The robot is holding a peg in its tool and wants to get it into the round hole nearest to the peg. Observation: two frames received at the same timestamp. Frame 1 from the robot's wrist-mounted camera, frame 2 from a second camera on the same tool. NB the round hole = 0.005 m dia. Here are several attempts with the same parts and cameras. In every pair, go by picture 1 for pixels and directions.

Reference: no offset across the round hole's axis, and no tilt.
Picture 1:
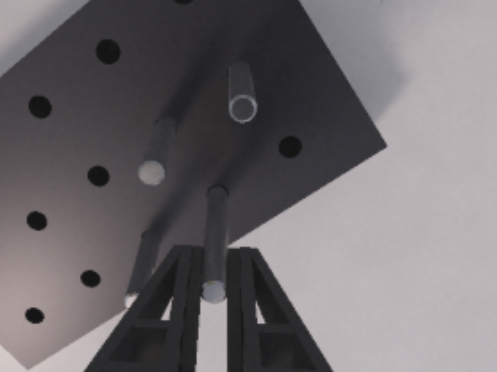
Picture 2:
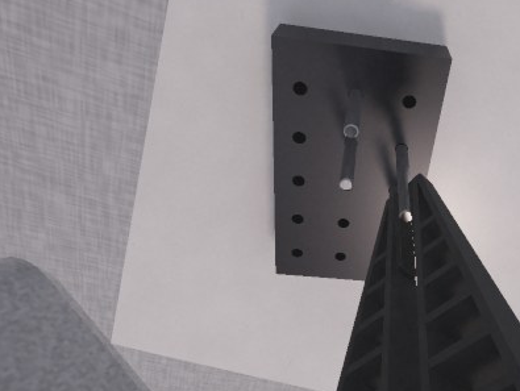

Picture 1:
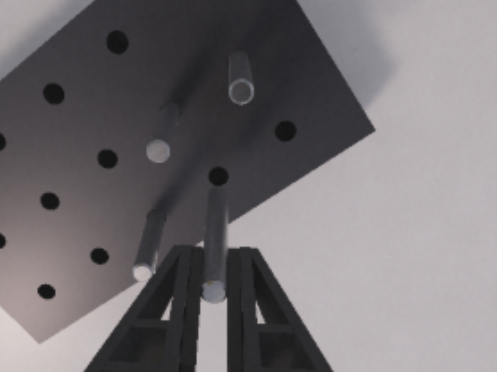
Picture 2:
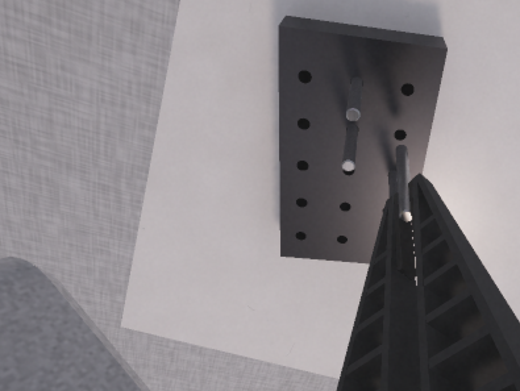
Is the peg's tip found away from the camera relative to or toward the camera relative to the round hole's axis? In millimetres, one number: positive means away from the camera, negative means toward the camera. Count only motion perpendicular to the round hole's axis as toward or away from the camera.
0.0
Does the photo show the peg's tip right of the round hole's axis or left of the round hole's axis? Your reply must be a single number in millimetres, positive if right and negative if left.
0.0
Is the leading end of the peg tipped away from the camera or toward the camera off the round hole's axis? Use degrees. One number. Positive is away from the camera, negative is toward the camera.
0.0
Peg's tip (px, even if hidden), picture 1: (217, 195)
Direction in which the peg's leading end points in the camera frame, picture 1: [0.05, -0.48, 0.88]
